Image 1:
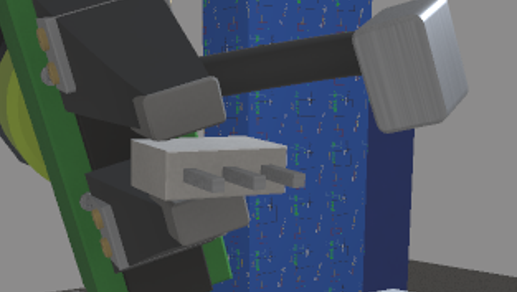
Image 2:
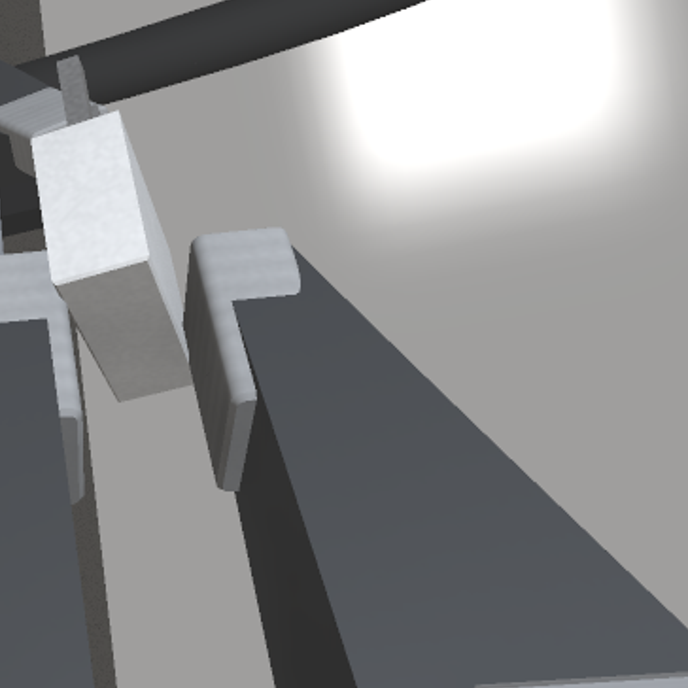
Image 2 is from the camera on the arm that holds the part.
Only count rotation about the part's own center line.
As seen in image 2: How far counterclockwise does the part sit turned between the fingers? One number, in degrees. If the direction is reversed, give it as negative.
16
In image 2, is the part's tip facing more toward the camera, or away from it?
away
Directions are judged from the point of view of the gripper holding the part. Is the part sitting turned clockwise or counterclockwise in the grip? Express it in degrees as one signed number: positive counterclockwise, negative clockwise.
16
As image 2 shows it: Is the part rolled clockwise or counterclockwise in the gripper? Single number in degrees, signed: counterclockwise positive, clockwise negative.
16
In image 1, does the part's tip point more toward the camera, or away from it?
toward
